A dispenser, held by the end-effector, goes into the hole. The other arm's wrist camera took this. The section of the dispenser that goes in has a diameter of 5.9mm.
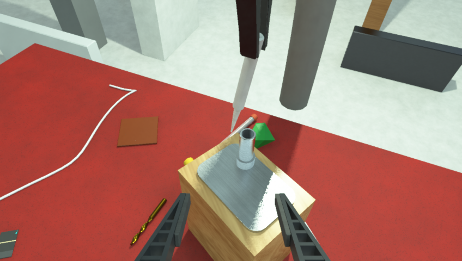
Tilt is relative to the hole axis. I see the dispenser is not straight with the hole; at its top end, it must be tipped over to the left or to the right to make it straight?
It must be tipped to the left.
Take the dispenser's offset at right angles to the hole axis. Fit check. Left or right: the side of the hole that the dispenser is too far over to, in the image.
Left
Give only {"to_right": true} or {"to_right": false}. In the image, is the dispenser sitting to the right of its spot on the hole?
{"to_right": false}
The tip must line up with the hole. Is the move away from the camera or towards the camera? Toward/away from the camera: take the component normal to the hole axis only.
away
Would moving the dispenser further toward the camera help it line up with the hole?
No
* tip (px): (231, 131)
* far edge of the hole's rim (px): (248, 129)
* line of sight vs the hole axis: 42°
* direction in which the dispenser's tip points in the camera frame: [-0.18, 0.64, 0.75]
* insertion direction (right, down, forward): [-0.03, 0.67, 0.74]
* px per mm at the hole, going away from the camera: 0.9
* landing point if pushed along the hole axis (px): (231, 136)
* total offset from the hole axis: 14.4 mm
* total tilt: 8°
